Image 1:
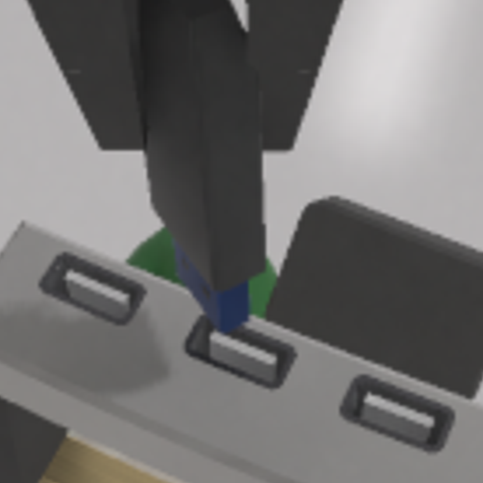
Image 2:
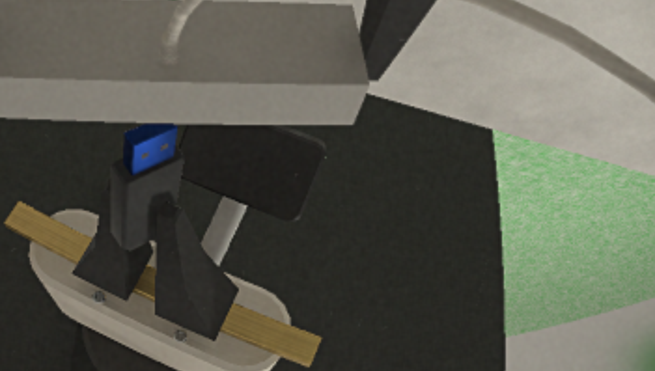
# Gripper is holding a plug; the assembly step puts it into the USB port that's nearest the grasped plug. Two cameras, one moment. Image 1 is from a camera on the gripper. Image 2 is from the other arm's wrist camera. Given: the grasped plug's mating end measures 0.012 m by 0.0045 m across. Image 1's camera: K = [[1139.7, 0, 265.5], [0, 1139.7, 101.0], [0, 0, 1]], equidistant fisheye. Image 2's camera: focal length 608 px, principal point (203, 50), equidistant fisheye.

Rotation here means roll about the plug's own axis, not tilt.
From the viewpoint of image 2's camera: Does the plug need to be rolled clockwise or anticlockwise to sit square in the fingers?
anticlockwise
